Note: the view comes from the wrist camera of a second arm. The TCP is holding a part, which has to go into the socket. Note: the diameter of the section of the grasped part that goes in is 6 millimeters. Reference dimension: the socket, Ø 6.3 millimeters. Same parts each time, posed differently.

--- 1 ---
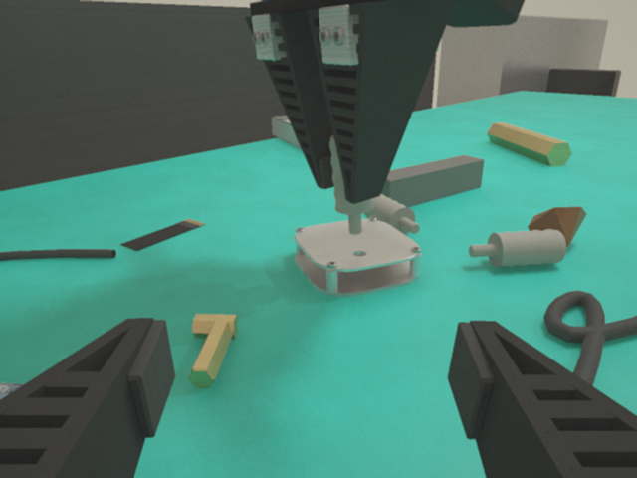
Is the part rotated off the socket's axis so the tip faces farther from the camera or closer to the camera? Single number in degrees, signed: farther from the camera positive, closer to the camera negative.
2.9
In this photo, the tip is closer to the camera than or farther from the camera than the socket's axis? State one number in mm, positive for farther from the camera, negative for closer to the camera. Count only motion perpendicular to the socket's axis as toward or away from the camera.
3

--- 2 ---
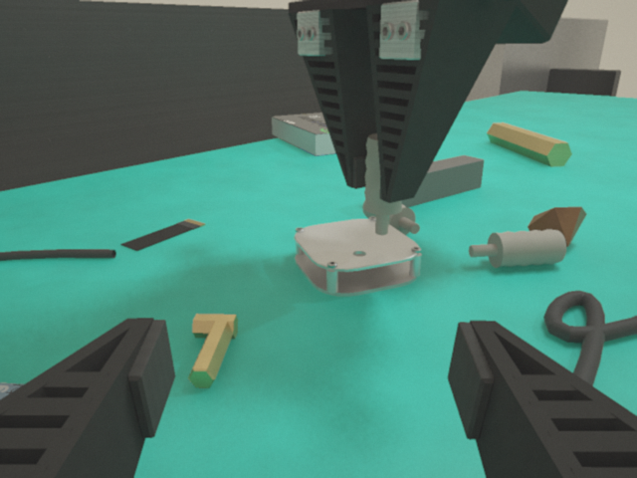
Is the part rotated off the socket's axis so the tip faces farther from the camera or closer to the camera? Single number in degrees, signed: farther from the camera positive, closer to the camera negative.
2.1
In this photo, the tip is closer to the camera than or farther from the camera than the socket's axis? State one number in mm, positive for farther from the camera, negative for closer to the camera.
5

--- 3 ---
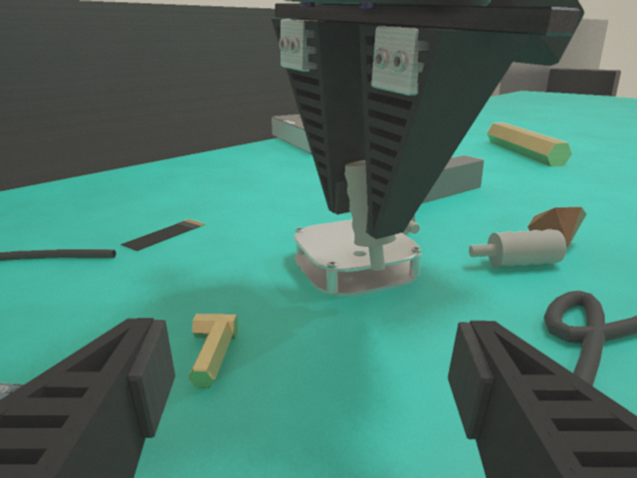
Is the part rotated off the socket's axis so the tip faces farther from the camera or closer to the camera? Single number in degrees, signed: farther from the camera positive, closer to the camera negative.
-6.5
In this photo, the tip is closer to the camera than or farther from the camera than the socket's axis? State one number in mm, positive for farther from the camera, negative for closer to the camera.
-21

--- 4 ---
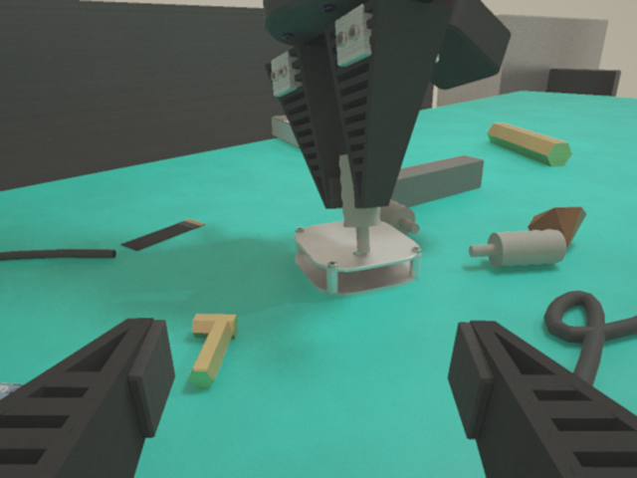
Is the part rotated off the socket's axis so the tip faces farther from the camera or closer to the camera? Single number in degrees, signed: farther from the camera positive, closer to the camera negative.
-16.8
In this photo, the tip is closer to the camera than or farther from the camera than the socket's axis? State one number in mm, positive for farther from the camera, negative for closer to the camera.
-1

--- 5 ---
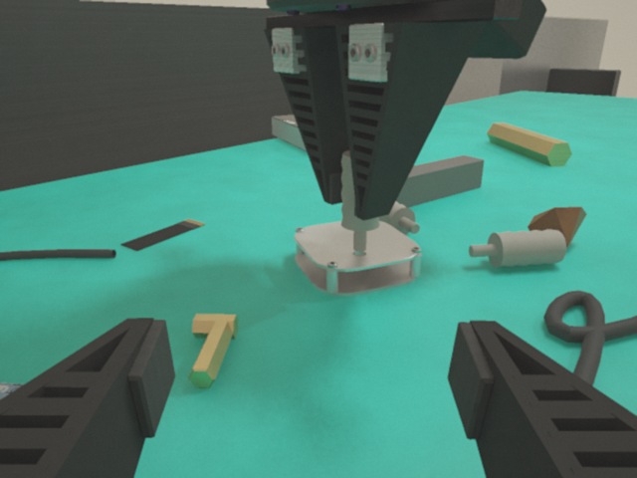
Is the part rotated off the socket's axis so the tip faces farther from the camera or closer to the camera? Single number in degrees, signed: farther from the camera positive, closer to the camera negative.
0.0
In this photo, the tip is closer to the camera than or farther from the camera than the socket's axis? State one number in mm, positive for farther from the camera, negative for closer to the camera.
0

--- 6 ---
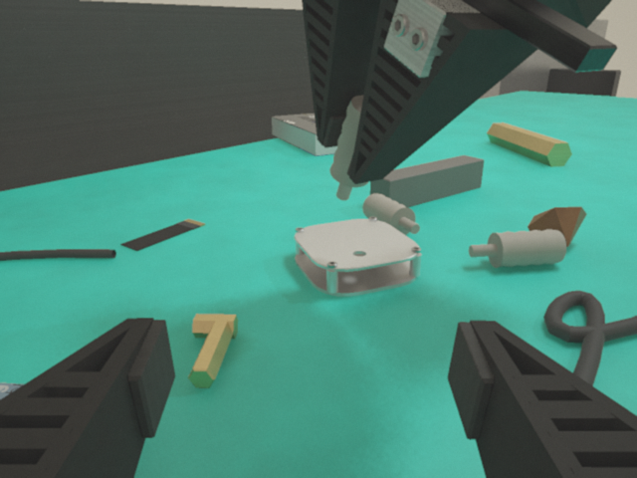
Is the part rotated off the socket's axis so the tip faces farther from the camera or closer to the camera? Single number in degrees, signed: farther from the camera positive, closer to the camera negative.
20.8
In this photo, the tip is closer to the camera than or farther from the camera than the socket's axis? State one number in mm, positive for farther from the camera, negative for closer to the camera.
-1

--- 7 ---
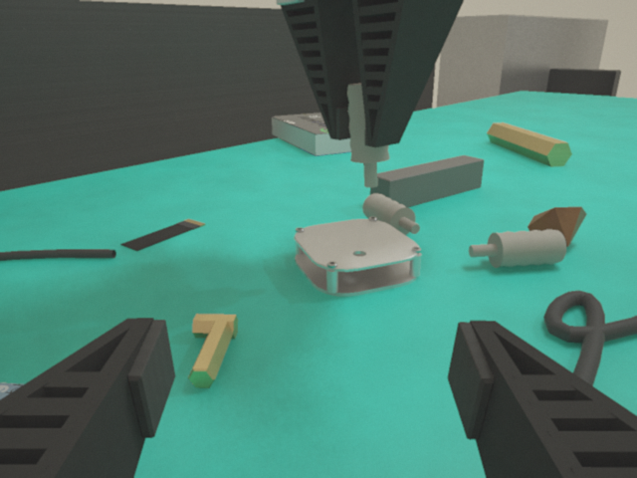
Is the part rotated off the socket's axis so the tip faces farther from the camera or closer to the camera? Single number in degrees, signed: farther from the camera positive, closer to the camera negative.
-2.5
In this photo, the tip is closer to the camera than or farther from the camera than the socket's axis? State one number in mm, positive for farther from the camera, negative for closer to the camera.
8

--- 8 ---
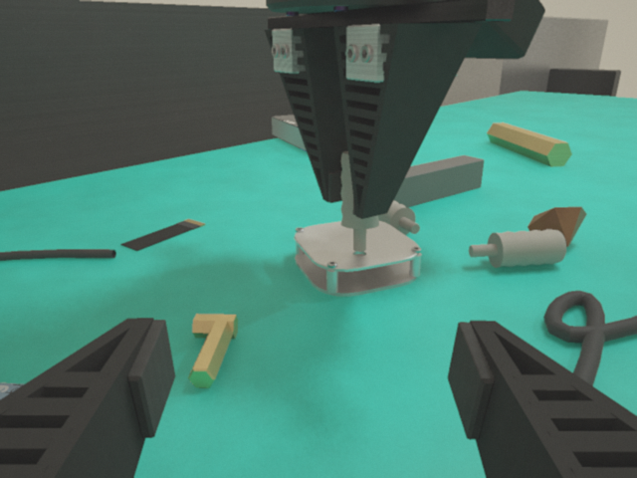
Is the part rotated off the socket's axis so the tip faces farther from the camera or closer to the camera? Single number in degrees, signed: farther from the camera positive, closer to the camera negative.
-5.6
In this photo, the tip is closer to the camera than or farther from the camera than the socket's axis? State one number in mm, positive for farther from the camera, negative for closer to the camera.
0
